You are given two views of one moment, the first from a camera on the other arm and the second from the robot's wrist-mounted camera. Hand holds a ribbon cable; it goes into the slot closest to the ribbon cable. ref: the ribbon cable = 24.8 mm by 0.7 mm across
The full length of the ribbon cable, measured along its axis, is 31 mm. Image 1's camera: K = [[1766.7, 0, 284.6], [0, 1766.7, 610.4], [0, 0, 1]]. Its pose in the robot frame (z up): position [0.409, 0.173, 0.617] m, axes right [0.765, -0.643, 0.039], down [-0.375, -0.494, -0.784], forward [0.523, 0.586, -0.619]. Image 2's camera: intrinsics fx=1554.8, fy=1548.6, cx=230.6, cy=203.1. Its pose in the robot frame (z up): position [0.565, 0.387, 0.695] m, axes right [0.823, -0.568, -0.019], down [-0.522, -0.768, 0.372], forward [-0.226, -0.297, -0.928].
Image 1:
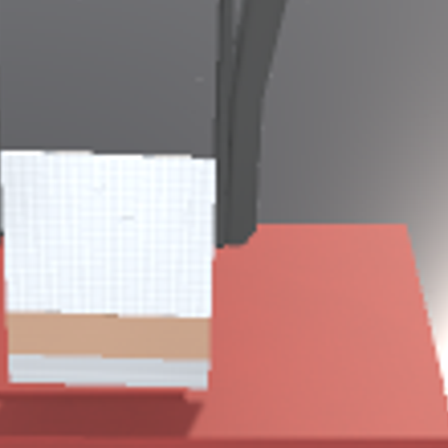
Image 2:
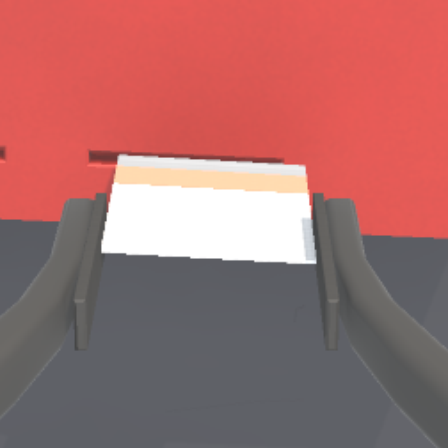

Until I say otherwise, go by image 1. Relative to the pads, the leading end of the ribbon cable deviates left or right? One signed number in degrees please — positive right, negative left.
0.0

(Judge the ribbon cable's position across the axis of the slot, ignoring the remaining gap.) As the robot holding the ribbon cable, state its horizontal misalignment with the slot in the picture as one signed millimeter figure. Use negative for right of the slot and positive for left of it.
-3.6 mm

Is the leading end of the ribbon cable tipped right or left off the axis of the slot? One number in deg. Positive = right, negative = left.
-1.1

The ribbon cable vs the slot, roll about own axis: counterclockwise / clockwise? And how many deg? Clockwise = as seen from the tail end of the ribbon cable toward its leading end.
Clockwise, 1.2°

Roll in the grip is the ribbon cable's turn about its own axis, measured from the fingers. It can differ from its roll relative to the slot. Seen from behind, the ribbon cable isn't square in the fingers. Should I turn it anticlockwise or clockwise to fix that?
anticlockwise
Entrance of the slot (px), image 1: (80, 396)
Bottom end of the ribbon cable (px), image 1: (109, 383)
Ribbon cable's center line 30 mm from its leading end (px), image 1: (108, 159)
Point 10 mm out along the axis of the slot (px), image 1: (78, 325)
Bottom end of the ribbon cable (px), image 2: (211, 162)
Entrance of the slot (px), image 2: (185, 162)
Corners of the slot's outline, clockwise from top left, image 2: (88, 152), (282, 160), (281, 172), (88, 164)
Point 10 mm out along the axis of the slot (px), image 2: (181, 189)
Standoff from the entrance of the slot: 1.4 mm
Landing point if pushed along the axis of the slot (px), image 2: (212, 158)
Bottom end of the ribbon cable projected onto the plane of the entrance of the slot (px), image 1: (109, 393)
